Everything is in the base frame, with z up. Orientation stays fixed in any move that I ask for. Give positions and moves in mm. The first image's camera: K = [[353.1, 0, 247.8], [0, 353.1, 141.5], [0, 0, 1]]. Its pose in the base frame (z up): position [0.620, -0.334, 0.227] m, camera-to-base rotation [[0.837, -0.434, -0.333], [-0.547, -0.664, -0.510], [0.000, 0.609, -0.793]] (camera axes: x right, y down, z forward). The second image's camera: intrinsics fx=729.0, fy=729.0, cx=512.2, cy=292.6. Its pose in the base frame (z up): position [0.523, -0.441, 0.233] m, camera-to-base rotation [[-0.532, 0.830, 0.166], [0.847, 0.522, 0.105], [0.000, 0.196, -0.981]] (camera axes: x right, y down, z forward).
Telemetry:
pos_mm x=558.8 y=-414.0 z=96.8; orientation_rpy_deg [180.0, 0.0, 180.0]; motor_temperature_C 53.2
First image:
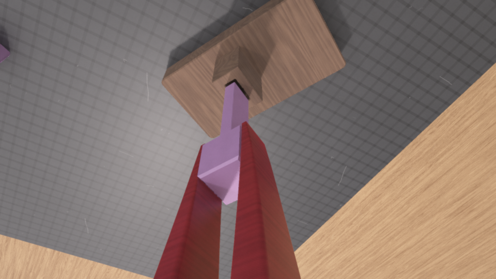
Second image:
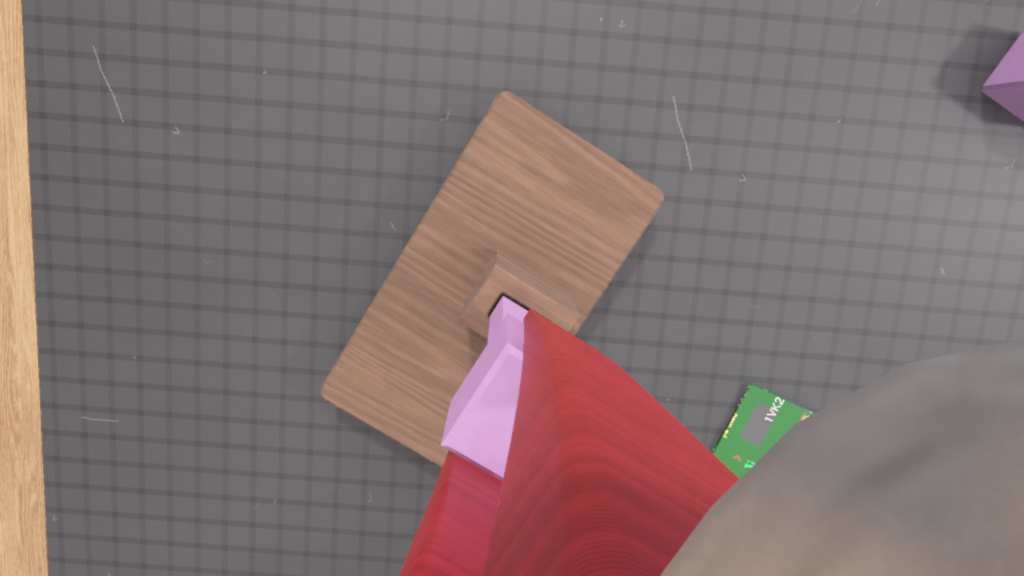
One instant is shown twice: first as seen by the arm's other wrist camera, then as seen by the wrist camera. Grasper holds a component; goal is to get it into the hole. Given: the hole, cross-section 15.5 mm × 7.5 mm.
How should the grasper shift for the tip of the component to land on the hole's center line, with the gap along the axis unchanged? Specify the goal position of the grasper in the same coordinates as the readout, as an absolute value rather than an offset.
x=559.2 y=-414.0 z=96.8
